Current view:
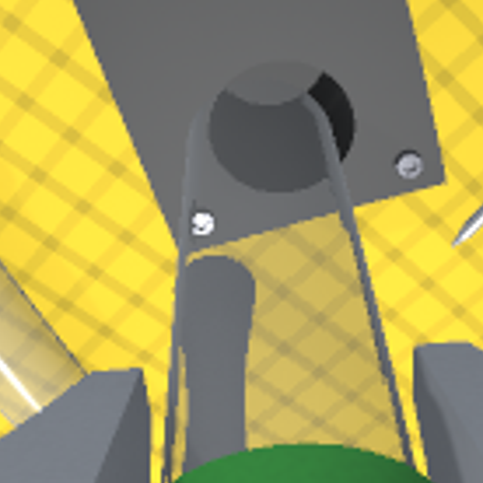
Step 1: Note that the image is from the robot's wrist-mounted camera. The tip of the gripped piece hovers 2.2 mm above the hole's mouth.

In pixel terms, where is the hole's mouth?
(282, 129)
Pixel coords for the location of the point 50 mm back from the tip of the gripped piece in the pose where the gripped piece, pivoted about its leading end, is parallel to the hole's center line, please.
(283, 354)
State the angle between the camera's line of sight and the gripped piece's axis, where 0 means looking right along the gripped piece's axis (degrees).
25 deg
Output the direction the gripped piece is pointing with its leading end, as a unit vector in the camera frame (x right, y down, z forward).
[-0.03, -0.62, 0.79]
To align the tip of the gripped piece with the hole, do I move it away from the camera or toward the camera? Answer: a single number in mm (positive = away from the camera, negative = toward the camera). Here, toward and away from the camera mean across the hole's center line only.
-0.9
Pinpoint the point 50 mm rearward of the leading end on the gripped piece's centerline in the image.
(278, 353)
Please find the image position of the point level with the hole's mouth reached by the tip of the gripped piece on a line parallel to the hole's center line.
(259, 137)
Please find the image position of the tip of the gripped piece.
(260, 143)
